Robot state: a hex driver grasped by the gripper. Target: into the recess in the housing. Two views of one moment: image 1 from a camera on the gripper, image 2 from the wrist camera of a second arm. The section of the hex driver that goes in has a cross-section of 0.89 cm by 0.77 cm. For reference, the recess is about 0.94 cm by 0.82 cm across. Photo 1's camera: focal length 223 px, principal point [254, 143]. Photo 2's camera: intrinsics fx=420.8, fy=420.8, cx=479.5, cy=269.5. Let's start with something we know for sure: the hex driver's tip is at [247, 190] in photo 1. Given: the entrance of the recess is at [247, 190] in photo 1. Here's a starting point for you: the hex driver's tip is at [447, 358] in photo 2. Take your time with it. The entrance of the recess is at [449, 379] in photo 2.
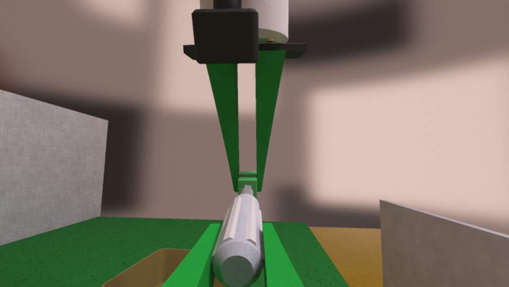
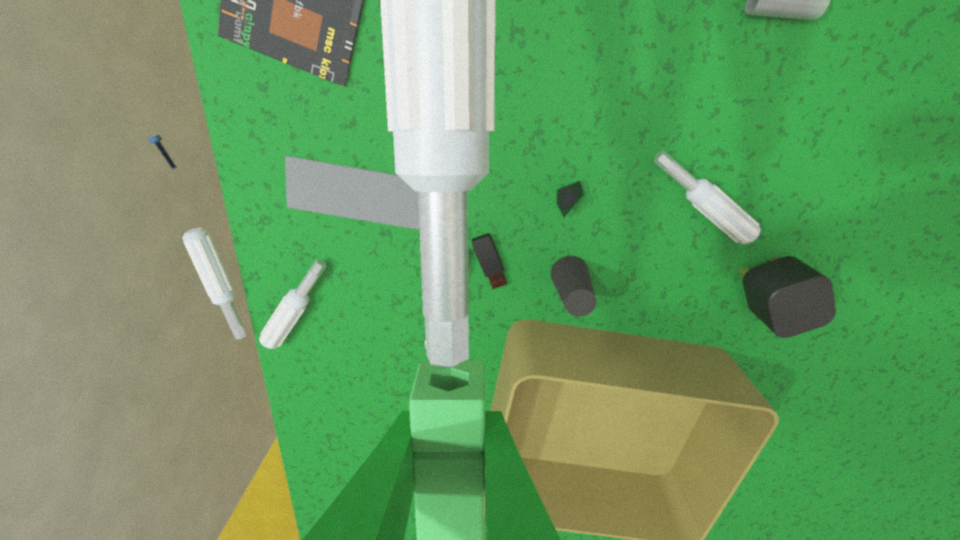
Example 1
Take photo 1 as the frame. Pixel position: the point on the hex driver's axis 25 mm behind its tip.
[245, 200]

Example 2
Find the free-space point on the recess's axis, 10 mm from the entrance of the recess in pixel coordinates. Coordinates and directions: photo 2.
[448, 335]

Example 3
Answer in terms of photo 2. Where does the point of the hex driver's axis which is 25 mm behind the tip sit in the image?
[444, 238]

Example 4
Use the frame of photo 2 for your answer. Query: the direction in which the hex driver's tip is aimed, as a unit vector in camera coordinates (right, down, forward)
[0.00, 0.96, 0.29]

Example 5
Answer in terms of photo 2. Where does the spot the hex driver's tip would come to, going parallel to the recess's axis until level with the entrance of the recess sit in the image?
[447, 383]

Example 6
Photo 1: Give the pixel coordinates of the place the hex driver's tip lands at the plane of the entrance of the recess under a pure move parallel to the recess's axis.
[247, 187]

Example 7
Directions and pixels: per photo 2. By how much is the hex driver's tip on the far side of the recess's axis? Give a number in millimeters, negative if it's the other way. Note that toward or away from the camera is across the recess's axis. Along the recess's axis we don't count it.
-1.8

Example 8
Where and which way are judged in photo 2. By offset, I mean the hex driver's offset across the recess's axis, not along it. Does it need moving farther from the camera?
Yes.

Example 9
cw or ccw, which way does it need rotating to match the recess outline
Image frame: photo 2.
cw
